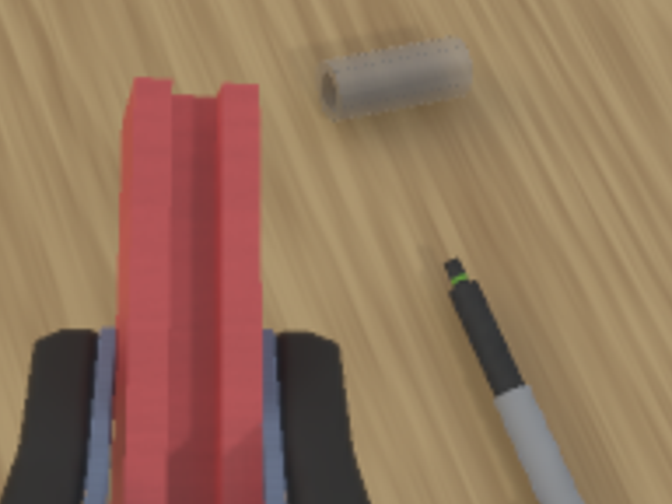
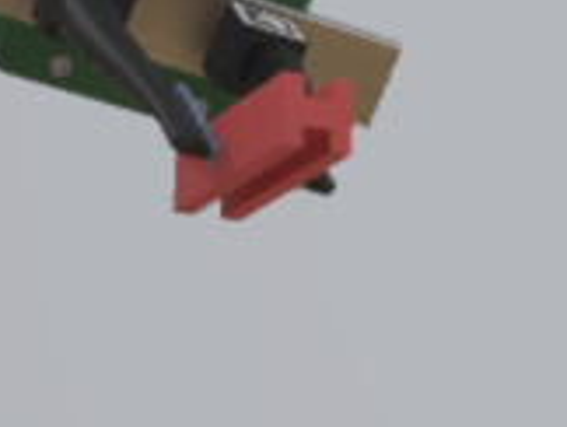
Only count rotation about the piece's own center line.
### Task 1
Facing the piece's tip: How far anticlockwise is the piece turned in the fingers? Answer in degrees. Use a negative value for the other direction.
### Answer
8
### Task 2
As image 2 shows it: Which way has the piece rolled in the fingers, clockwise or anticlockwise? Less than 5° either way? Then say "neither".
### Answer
anticlockwise
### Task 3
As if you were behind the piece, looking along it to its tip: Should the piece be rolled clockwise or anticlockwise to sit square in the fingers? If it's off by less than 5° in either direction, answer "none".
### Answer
anticlockwise
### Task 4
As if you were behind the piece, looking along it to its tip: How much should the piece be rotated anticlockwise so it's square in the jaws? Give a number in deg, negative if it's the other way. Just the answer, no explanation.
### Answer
8
